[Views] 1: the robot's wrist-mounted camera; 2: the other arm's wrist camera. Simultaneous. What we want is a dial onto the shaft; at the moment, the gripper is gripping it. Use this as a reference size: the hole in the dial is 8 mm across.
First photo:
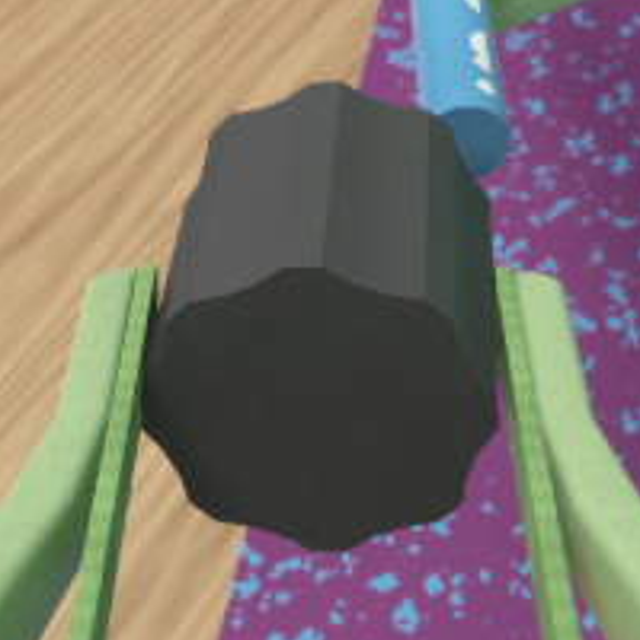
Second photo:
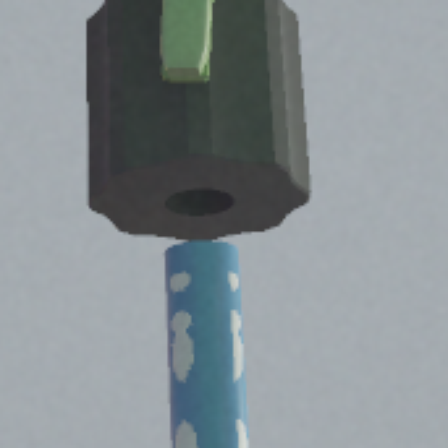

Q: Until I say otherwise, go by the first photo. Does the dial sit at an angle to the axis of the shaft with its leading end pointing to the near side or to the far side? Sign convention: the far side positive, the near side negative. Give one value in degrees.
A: 0
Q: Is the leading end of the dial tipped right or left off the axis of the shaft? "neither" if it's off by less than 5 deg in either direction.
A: neither
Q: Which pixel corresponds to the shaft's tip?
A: (467, 143)
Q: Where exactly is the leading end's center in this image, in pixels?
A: (337, 211)
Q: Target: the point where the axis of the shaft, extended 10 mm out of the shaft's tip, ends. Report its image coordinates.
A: (476, 212)
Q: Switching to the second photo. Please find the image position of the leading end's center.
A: (199, 202)
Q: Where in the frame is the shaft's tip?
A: (201, 251)
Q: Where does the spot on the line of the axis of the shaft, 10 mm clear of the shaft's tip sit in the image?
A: (197, 161)
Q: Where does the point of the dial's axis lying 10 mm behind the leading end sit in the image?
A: (196, 124)
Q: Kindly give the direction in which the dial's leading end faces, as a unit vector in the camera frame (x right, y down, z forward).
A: [0.05, 0.91, -0.42]
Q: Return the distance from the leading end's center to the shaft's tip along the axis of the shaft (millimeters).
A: 9.3 mm
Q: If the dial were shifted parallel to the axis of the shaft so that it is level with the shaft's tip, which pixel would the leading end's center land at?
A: (203, 281)
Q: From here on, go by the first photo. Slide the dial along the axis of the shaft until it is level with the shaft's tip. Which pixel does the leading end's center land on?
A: (337, 147)
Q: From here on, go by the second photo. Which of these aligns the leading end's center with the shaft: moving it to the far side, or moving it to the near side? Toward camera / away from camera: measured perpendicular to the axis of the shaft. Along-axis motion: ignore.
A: near side
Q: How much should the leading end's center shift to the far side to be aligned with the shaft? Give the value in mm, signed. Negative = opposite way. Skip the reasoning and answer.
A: -11.4
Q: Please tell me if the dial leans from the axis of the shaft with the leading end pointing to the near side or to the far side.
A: near side
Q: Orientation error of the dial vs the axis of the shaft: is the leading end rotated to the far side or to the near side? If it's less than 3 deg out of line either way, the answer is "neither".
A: near side
